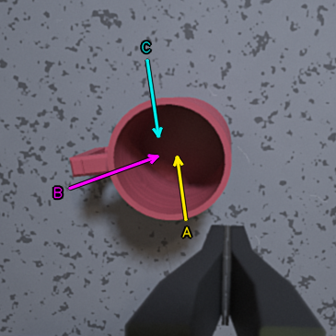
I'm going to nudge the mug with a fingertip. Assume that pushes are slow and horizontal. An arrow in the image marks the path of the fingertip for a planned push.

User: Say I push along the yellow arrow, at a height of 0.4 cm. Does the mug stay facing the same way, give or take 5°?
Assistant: Yes
